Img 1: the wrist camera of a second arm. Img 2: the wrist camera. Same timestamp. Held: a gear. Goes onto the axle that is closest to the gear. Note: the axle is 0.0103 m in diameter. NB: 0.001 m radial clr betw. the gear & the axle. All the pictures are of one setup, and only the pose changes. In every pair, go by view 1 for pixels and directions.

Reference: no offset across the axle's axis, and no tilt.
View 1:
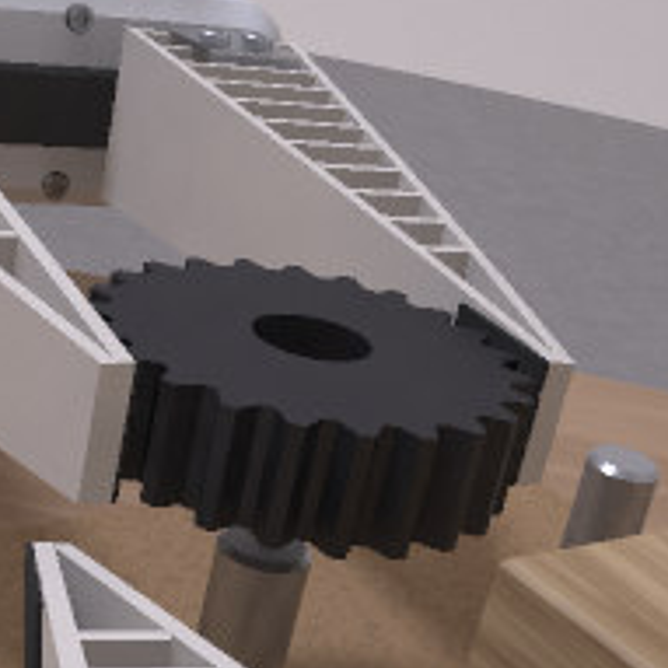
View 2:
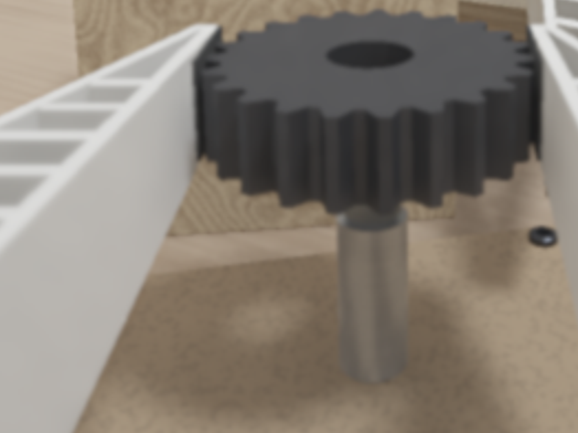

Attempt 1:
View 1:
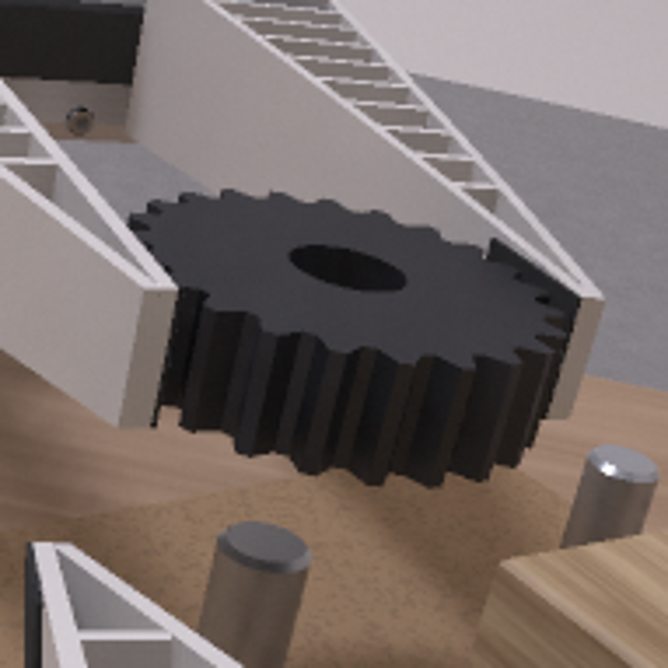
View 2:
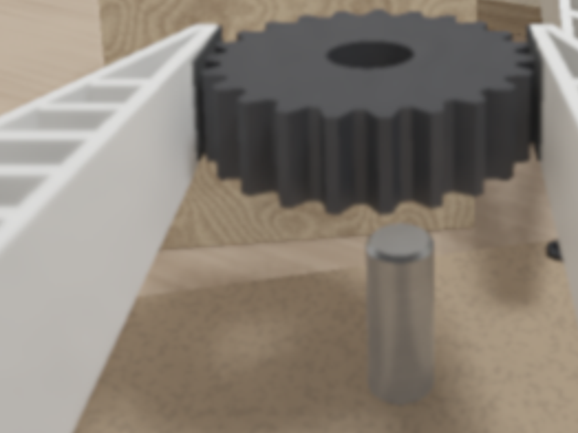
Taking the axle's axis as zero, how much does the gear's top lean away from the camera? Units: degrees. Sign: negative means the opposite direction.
-2
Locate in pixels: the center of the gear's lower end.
[322, 377]
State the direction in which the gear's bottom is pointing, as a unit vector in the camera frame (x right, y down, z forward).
[-0.13, 0.89, 0.43]

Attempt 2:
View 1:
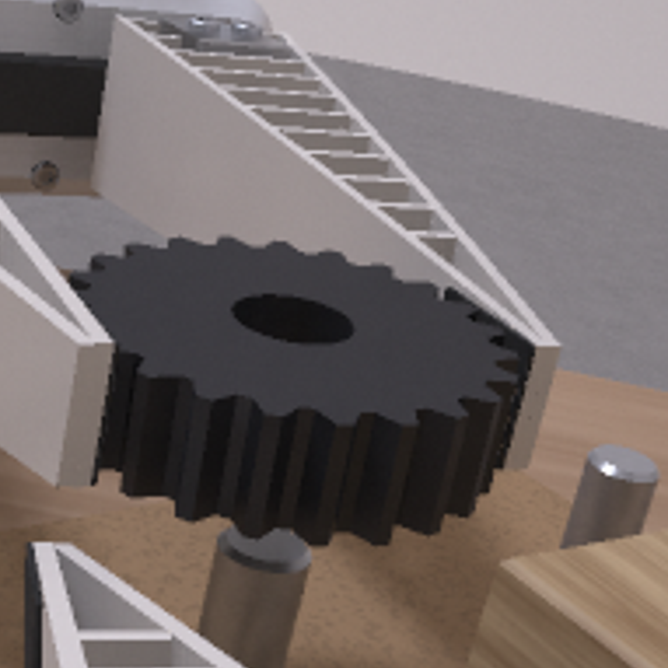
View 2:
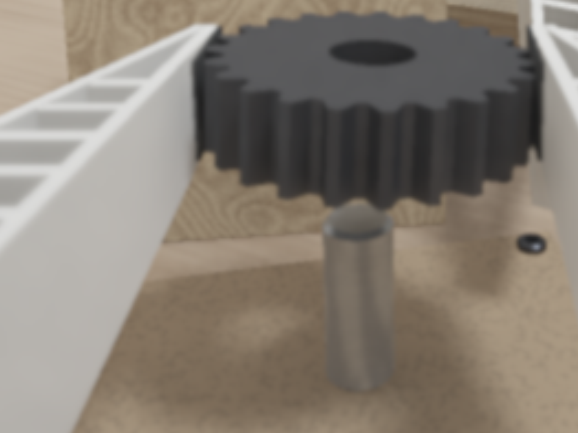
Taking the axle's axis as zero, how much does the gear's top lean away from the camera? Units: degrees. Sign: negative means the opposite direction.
-3
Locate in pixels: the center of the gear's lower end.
[273, 429]
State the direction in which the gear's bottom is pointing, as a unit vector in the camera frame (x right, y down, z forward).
[-0.08, 0.90, 0.43]

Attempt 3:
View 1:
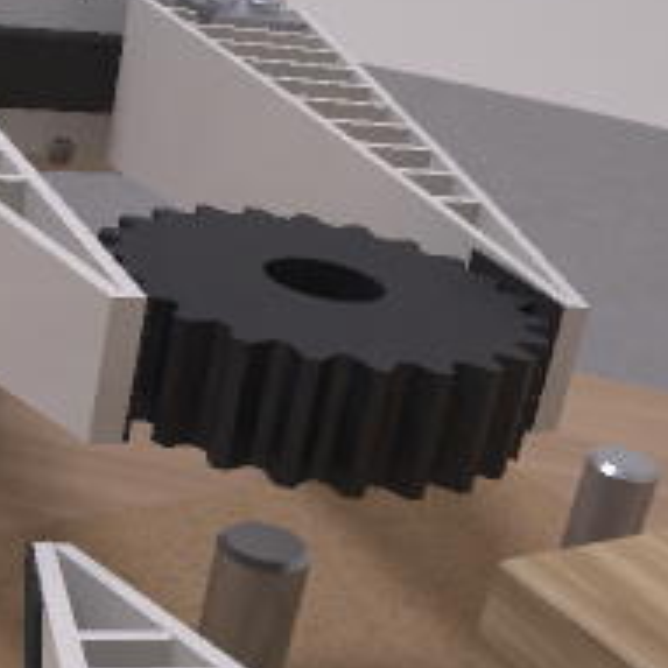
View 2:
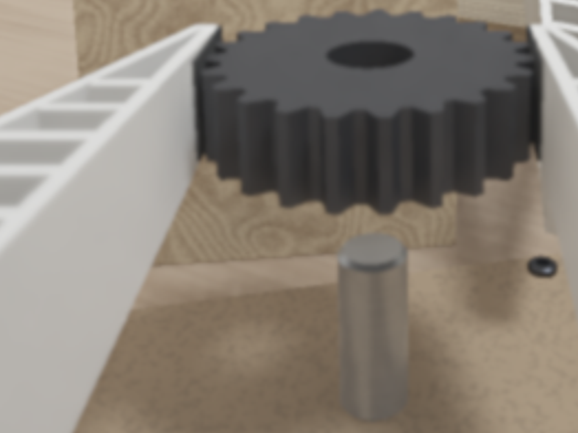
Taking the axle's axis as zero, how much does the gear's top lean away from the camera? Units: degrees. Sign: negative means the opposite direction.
0
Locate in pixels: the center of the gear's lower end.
[300, 393]
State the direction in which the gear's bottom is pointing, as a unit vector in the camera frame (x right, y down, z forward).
[-0.12, 0.91, 0.40]

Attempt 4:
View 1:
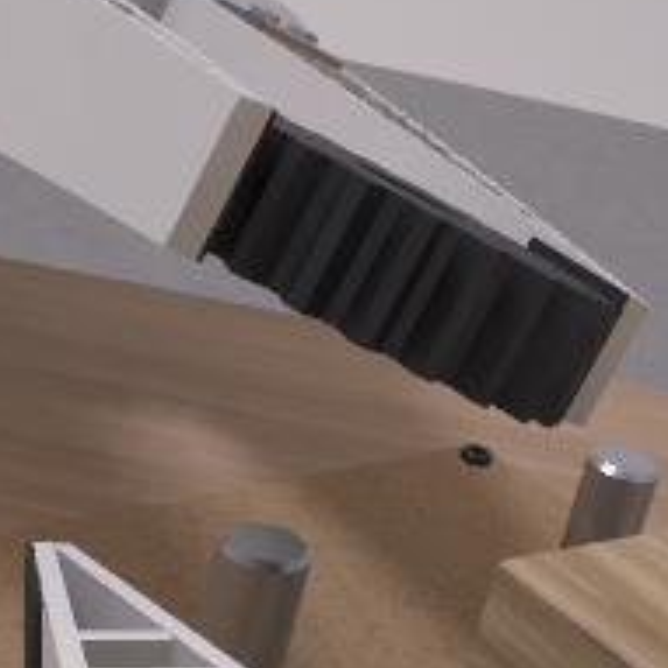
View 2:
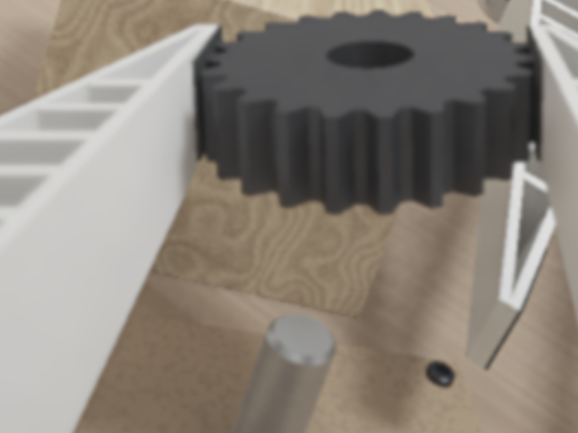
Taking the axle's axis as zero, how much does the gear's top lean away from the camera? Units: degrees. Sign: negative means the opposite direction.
+11
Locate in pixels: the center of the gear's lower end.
[350, 304]
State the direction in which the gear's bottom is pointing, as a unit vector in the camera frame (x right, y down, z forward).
[-0.42, 0.86, 0.28]

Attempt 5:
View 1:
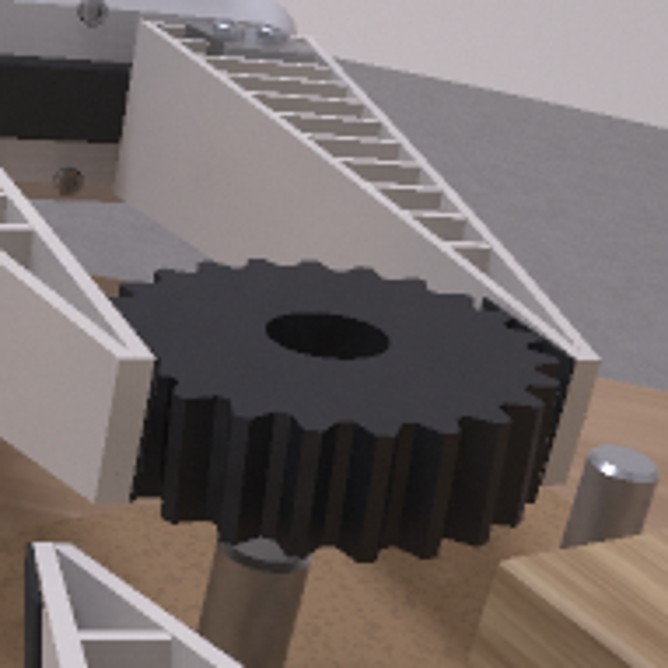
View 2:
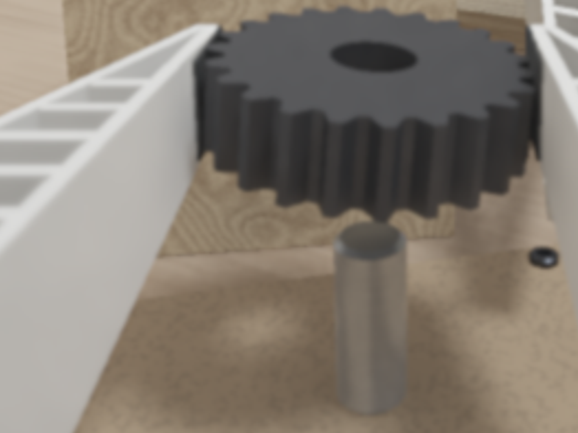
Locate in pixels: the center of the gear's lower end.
[313, 449]
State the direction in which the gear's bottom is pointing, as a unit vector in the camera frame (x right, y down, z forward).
[-0.03, 0.92, 0.40]
